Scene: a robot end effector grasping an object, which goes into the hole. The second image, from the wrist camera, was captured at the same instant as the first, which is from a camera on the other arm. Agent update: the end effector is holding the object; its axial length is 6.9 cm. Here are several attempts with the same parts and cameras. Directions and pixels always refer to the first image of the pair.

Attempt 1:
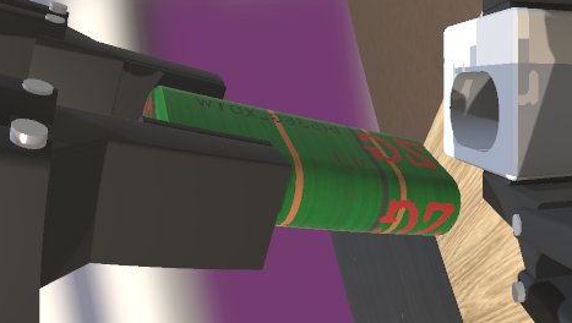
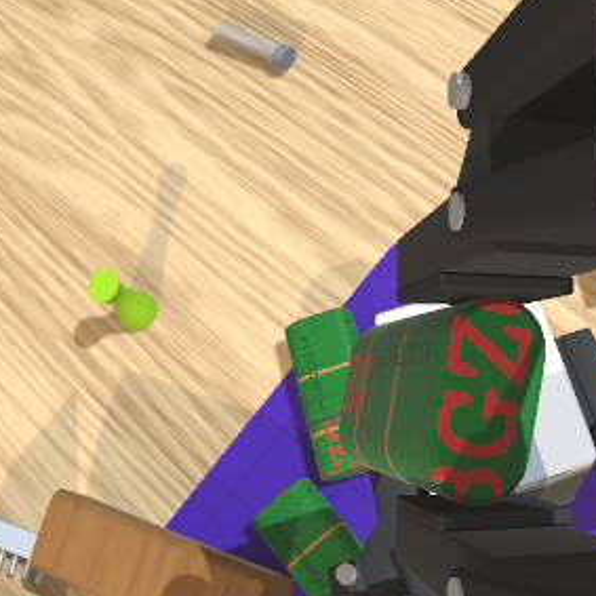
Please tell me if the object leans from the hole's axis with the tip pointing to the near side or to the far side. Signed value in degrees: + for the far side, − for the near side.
24

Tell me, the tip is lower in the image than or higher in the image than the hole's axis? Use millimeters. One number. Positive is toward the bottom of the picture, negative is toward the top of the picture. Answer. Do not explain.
18.8
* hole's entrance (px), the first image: (471, 110)

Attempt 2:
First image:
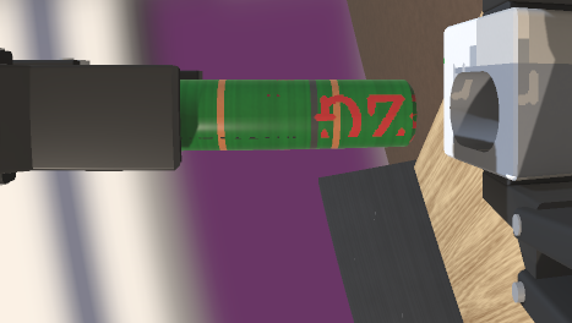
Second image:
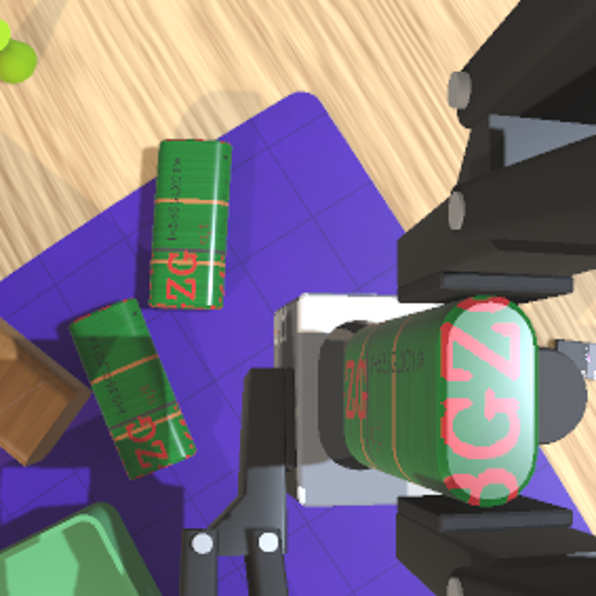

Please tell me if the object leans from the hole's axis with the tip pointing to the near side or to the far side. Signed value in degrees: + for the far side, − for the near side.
0

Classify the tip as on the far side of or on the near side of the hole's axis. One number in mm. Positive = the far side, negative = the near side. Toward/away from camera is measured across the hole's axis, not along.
0.0

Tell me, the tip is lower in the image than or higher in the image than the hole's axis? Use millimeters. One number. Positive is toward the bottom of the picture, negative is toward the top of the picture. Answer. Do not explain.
0.0
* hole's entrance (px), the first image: (471, 110)

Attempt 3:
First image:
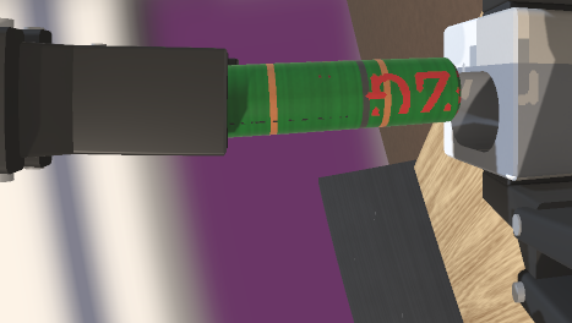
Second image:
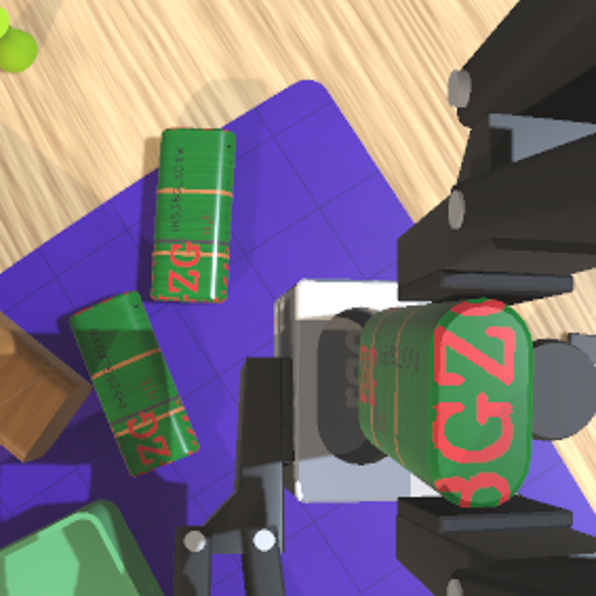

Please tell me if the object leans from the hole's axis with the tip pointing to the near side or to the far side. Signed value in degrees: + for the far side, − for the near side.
3

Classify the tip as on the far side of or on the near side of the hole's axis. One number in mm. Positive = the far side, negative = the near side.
1.3

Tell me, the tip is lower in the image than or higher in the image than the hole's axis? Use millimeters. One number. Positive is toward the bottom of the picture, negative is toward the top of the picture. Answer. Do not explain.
-5.5
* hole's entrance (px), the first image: (471, 110)

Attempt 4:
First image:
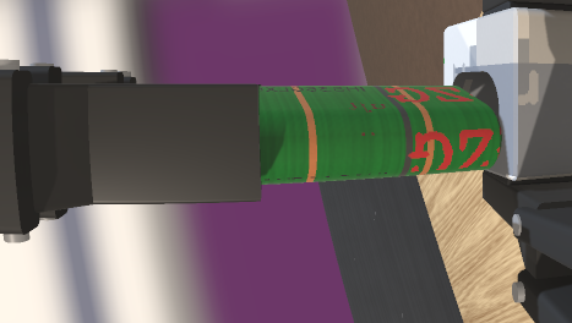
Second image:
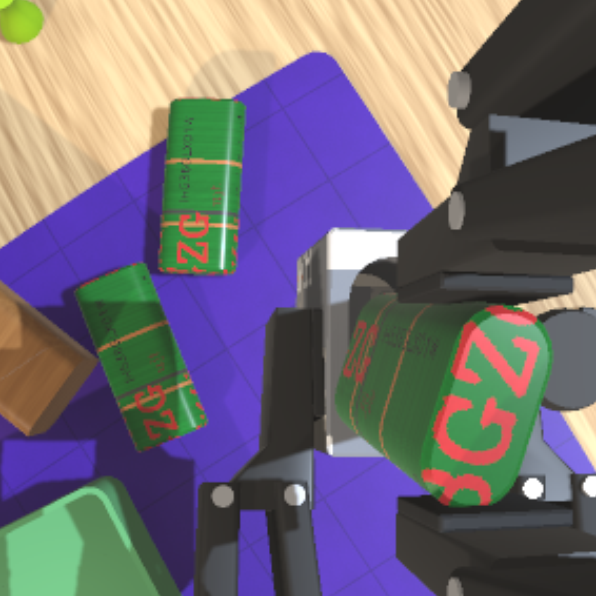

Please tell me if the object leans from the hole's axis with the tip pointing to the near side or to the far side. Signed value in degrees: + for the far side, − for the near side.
7

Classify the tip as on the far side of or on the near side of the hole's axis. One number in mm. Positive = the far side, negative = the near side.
-5.4

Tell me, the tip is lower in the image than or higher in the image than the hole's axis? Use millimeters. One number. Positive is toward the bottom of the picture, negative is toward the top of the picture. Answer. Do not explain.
3.9
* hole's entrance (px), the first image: (471, 110)

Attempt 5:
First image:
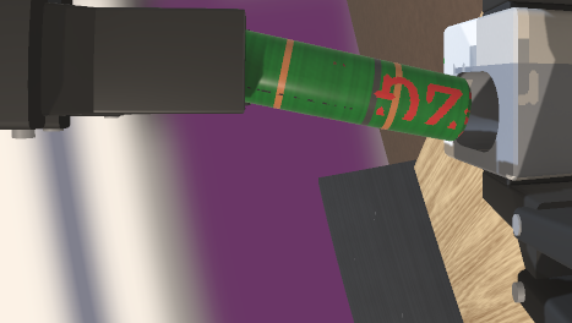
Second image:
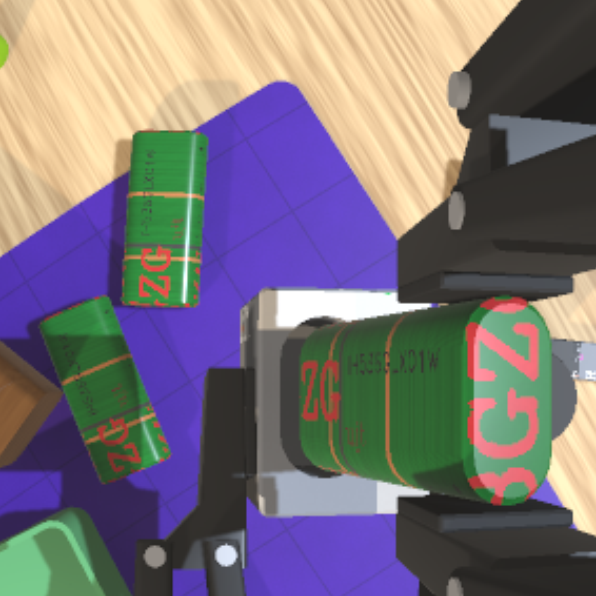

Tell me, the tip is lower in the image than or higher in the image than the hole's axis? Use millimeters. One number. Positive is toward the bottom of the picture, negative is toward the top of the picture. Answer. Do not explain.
-0.5
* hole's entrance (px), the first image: (471, 110)
